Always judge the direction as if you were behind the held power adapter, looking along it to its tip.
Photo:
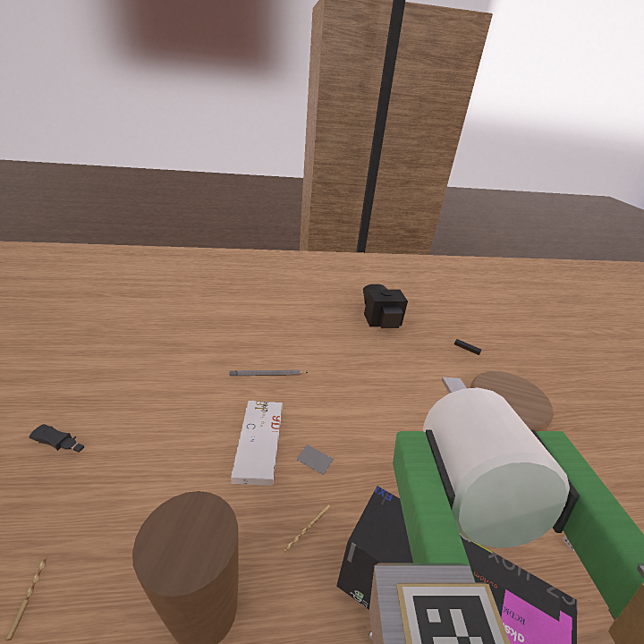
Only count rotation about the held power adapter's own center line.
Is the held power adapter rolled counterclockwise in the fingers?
No

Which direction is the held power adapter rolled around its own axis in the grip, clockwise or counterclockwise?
Clockwise
